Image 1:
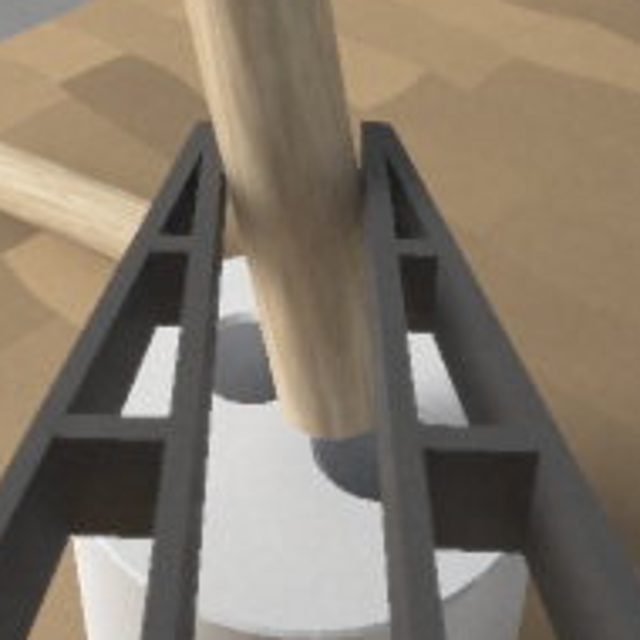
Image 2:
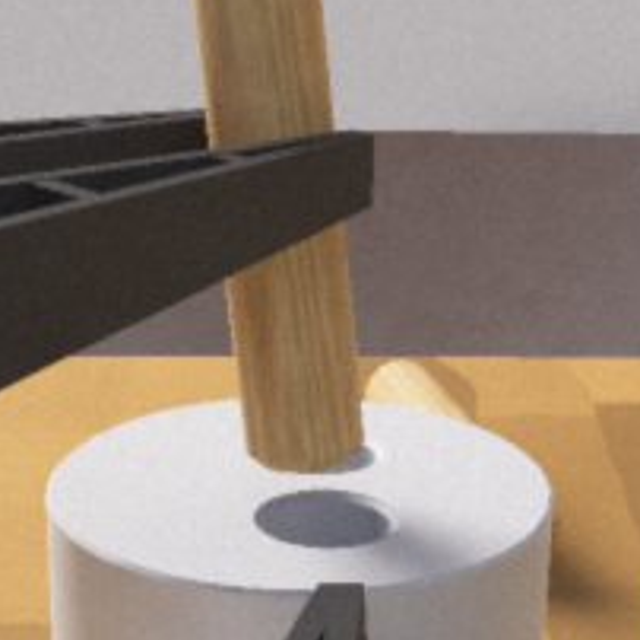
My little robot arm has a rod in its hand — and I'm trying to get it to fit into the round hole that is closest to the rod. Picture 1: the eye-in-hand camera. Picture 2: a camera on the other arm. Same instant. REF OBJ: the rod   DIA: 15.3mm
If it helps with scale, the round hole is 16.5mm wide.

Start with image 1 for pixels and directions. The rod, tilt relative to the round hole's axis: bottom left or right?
right
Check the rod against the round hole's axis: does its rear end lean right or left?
left
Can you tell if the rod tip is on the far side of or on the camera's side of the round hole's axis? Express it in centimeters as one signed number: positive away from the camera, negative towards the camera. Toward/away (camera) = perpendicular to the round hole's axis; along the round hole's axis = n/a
0.14
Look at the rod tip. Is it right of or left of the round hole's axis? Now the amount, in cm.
left, 0.58 cm
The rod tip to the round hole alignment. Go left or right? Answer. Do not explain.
right
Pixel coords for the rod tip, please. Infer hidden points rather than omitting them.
(338, 403)
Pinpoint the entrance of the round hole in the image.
(380, 444)
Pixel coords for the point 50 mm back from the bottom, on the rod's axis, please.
(276, 92)
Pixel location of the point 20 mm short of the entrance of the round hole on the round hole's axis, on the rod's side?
(386, 334)
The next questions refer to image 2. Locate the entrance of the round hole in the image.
(326, 517)
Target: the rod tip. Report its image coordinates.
(306, 460)
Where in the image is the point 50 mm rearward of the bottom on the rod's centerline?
(263, 60)
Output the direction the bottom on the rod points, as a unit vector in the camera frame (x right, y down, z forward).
[0.09, 0.96, 0.26]
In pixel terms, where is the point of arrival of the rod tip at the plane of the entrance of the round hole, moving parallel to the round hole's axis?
(306, 500)
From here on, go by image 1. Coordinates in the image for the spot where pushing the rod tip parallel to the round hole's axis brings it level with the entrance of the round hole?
(337, 432)
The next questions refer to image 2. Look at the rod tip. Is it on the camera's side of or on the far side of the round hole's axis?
far side
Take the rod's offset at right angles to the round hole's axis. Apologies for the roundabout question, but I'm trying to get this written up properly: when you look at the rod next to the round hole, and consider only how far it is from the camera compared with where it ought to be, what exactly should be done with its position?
Move it closer to the camera
